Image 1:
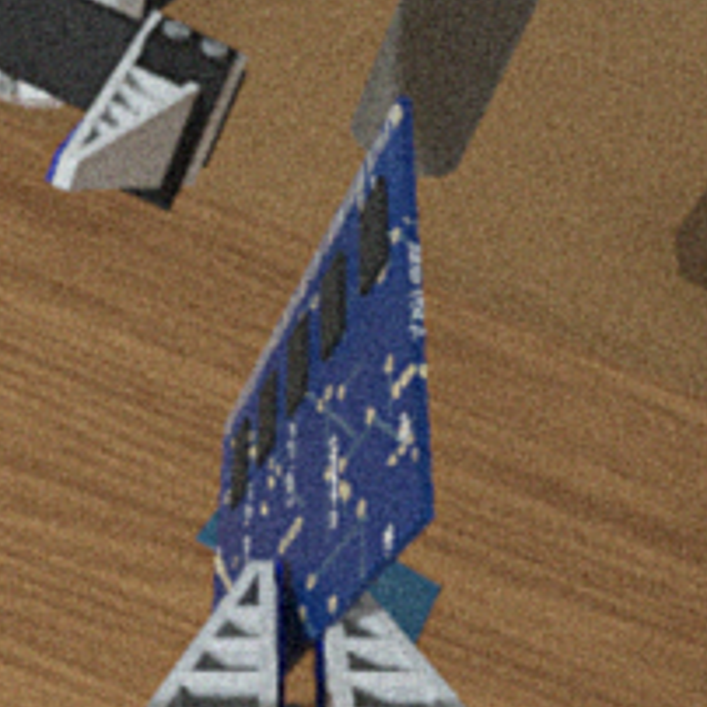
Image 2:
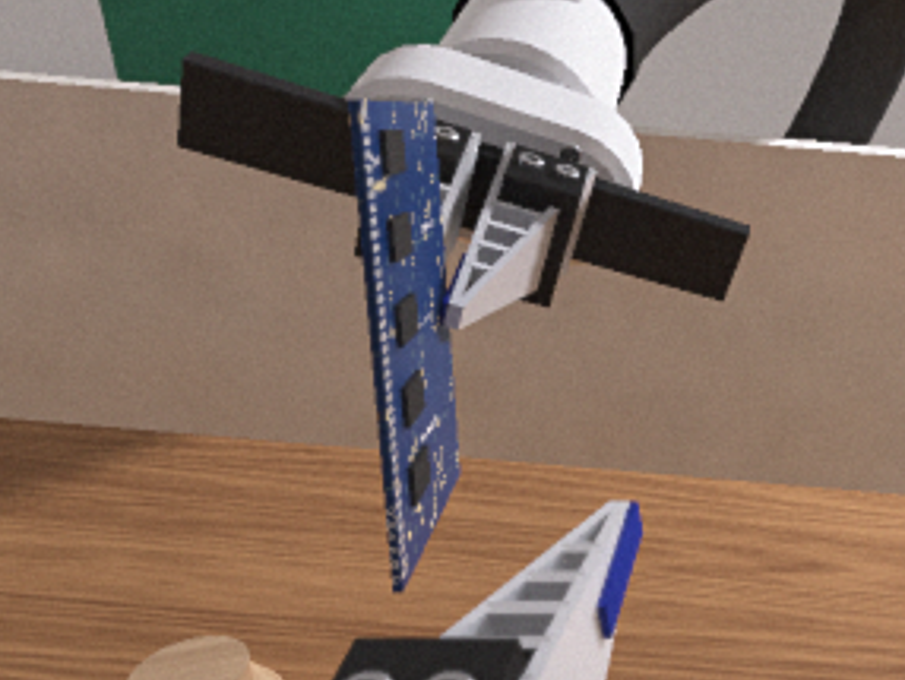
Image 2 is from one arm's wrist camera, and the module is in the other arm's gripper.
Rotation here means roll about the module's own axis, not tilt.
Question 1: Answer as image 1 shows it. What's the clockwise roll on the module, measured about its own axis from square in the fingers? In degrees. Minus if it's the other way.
17

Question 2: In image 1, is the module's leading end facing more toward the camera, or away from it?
Away
